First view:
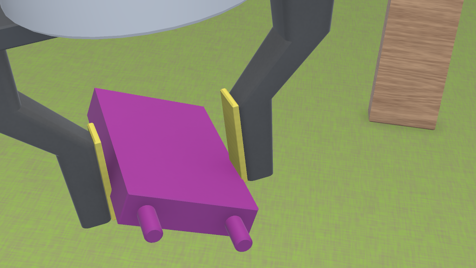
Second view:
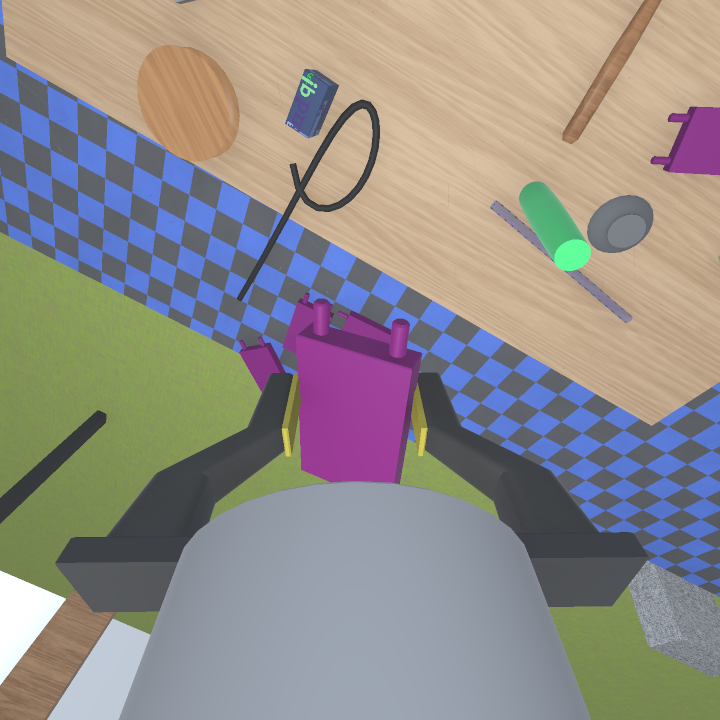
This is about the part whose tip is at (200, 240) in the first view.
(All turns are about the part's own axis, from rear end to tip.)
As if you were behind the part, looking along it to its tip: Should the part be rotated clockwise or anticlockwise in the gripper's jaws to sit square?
Clockwise
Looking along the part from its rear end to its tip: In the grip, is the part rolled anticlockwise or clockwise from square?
Anticlockwise
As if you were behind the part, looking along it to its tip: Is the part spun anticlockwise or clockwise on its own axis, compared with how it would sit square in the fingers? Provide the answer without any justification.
Anticlockwise
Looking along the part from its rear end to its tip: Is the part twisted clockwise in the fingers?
No
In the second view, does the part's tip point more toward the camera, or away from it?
Toward
